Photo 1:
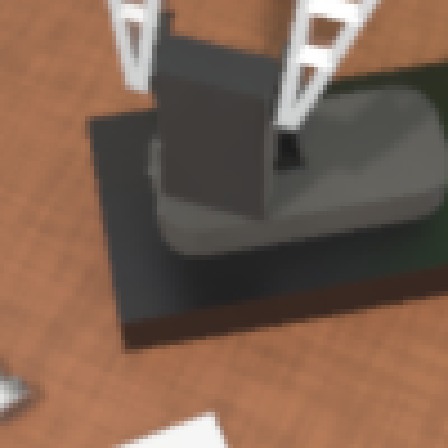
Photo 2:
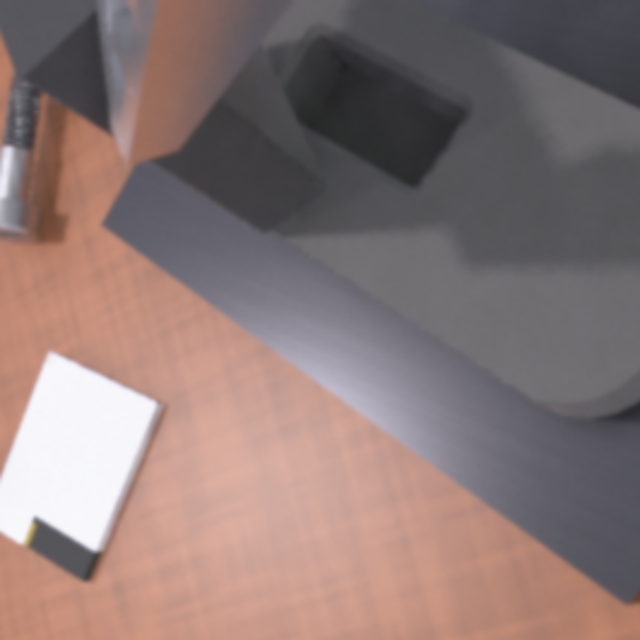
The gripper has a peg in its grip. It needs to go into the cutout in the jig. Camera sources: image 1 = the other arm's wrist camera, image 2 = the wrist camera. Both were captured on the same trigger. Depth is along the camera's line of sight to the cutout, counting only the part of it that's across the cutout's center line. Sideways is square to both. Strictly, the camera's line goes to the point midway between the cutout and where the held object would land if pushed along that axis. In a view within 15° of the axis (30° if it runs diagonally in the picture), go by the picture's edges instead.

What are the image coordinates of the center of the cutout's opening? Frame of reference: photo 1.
(249, 155)

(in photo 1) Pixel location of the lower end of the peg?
(217, 189)

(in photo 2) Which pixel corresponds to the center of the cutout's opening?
(362, 106)

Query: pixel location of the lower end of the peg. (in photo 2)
(260, 136)

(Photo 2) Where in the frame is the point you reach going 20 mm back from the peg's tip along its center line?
(175, 67)

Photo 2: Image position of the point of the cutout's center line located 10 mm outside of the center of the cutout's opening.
(328, 70)

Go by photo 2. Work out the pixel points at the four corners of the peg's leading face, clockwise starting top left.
(196, 87), (258, 36), (329, 189), (261, 236)

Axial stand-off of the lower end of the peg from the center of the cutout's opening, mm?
2.1 mm

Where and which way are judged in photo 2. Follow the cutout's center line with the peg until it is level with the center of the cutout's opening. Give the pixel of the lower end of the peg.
(267, 142)

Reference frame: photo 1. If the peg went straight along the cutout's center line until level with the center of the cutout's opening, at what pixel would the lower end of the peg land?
(217, 194)

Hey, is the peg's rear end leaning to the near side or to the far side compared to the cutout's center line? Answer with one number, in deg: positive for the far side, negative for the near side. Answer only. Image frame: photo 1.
0

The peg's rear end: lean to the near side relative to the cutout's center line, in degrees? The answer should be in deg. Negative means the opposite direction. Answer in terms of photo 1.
0

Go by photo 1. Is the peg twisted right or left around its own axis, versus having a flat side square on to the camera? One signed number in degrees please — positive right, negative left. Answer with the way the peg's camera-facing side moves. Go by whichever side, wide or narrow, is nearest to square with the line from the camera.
-19

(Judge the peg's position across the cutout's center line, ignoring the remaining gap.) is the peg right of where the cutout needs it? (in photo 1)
no

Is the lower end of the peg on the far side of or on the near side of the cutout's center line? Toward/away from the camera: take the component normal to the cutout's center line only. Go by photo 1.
Near side

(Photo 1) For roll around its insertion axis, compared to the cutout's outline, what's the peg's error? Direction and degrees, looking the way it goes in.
Clockwise 28°

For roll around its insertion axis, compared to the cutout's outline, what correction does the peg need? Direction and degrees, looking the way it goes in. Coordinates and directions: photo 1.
Counterclockwise 28°
